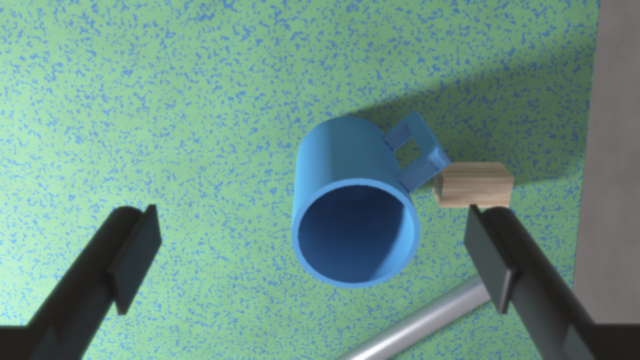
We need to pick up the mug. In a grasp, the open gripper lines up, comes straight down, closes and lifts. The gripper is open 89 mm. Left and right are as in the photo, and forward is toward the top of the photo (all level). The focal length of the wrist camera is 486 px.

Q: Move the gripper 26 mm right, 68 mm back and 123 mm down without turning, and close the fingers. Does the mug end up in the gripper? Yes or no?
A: Yes

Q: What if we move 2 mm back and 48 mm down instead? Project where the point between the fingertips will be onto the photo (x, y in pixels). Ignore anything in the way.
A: (313, 163)

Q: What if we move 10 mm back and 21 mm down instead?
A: (313, 216)

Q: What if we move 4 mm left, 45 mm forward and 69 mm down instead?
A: (303, 25)

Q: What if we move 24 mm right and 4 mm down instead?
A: (395, 216)

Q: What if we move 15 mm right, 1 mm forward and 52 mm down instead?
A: (353, 150)

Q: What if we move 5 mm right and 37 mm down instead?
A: (328, 170)

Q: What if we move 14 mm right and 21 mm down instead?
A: (355, 190)

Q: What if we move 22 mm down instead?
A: (313, 189)
